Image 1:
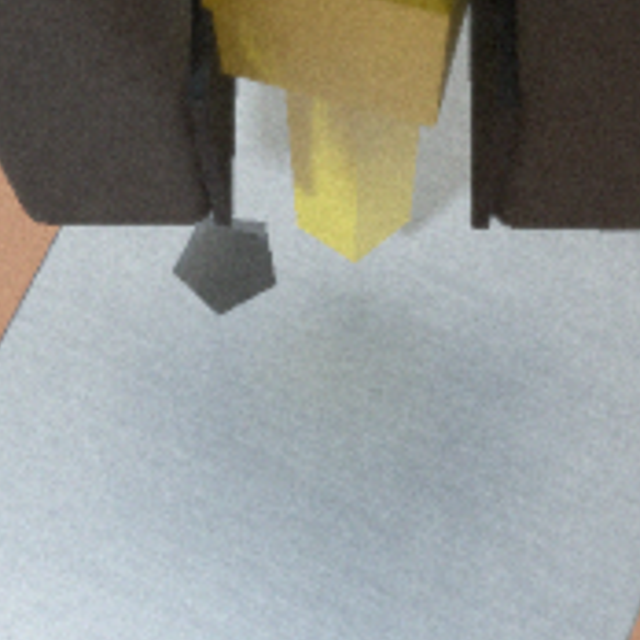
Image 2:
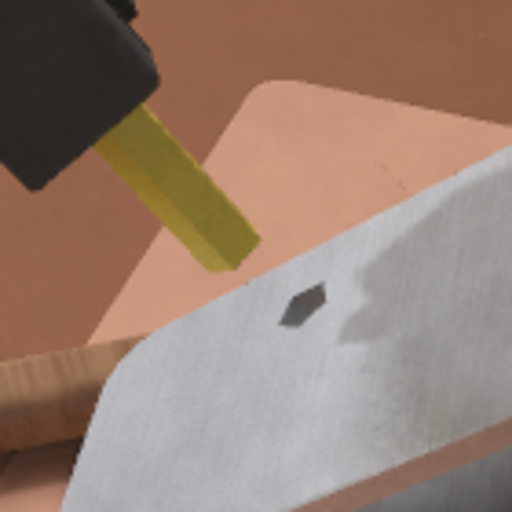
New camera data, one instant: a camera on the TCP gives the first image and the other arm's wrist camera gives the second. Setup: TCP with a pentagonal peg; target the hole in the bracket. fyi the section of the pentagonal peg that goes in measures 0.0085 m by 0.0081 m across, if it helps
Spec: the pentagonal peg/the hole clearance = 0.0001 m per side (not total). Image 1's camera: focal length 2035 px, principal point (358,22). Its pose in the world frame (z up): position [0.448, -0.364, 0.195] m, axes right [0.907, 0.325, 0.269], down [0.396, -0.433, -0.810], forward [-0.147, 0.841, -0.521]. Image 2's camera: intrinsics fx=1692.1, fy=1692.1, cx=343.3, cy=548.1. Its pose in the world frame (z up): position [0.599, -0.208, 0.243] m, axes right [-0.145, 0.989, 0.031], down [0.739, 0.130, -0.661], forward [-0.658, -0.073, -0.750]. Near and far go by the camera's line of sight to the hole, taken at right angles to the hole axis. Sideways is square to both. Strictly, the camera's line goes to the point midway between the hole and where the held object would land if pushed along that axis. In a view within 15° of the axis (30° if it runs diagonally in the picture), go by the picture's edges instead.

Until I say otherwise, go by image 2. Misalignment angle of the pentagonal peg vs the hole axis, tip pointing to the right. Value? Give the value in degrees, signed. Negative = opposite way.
0
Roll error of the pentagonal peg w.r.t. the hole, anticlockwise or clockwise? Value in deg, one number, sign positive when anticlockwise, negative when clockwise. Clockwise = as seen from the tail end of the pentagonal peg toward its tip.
10
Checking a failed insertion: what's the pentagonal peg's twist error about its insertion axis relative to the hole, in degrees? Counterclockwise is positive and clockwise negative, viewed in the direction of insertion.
10°
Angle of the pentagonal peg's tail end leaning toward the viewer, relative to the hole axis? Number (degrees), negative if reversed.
0
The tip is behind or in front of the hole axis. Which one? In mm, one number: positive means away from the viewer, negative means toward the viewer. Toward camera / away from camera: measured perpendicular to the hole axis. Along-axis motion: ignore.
-10.2
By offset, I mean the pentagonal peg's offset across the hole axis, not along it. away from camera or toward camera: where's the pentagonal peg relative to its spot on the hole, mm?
toward camera, 10.2 mm
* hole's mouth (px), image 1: (227,261)
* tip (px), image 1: (352,206)
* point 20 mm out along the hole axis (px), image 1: (212,193)
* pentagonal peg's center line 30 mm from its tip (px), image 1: (353,70)
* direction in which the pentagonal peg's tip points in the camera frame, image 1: [-0.01, 0.36, 0.93]
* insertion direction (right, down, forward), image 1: [-0.01, 0.36, 0.93]
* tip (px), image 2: (237,252)
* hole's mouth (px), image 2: (303,306)
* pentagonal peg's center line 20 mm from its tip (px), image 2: (133,139)
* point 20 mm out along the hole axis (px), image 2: (211,205)
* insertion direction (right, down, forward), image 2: [0.60, 0.60, 0.54]
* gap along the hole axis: 17.0 mm
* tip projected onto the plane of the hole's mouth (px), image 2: (316,339)
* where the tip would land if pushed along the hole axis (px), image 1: (351,263)
